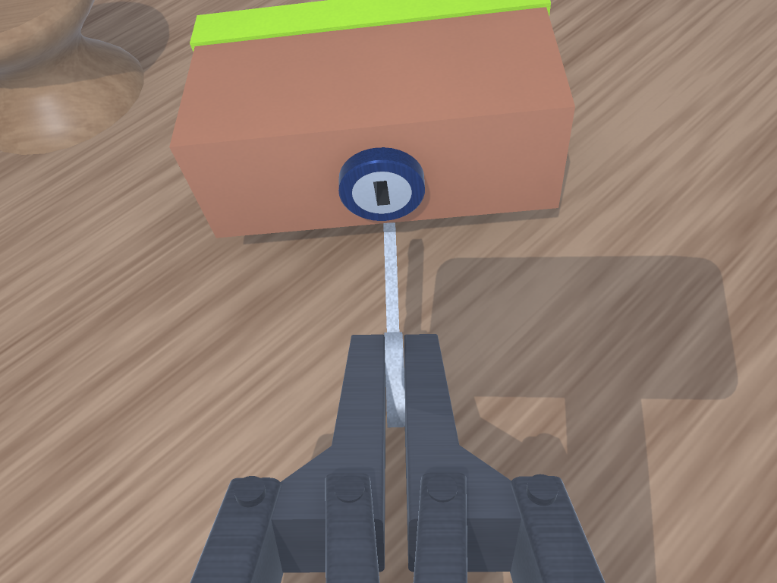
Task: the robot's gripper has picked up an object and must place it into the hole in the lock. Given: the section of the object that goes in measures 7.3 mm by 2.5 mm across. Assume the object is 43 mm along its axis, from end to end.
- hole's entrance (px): [381, 193]
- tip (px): [389, 224]
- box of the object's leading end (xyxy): [383, 222, 395, 226]
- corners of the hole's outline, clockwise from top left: [373, 181], [386, 180], [390, 204], [377, 205]
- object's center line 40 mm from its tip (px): [395, 410]
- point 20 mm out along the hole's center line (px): [383, 264]
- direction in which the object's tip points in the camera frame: [-0.03, -0.97, 0.23]
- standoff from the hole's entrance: 7.4 mm
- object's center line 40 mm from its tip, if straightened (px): [394, 390]
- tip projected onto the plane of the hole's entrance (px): [388, 199]

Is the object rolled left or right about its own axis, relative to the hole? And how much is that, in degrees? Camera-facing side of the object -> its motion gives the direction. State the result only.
right, 5°

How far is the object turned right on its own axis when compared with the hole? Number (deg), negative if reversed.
+5

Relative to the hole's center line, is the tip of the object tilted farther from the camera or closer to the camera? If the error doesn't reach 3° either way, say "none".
closer

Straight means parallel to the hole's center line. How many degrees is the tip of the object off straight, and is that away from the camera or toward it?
21°, toward the camera

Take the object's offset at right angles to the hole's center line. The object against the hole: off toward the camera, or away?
away

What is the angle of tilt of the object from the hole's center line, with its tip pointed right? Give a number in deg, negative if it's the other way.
0
